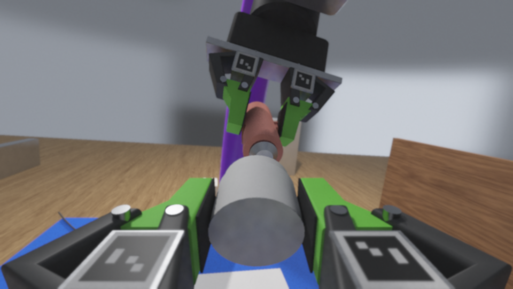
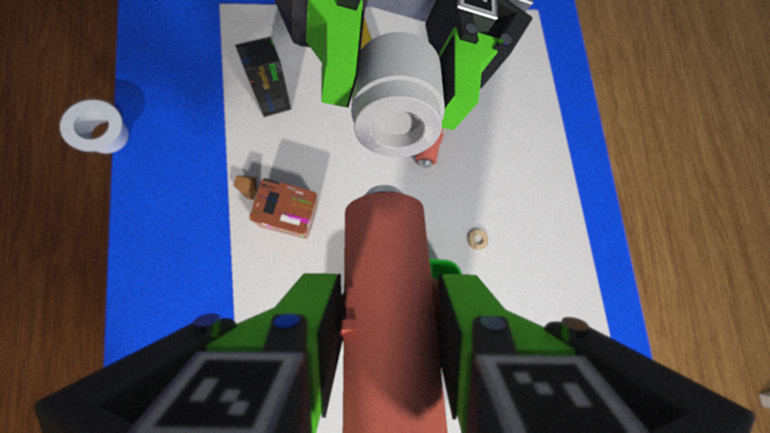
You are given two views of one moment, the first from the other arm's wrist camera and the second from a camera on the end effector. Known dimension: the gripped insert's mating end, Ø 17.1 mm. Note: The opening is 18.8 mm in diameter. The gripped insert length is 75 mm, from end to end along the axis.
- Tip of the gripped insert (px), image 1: (264, 158)
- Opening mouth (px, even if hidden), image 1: (256, 183)
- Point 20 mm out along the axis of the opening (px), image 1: (256, 161)
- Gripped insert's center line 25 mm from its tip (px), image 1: (260, 139)
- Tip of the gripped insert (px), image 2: (383, 193)
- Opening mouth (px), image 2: (397, 131)
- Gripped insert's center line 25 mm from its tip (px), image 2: (387, 268)
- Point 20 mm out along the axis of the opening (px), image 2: (397, 178)
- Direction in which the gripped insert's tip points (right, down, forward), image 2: [-0.04, -0.89, 0.44]
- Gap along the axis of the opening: 25.9 mm
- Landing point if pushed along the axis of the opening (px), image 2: (384, 131)
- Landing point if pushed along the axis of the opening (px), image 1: (265, 185)
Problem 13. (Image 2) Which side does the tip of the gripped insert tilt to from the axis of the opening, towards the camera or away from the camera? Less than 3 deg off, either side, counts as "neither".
neither
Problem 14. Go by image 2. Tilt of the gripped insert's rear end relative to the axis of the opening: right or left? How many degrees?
3 deg right
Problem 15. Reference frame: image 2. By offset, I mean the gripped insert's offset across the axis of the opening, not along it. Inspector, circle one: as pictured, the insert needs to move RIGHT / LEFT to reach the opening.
Right
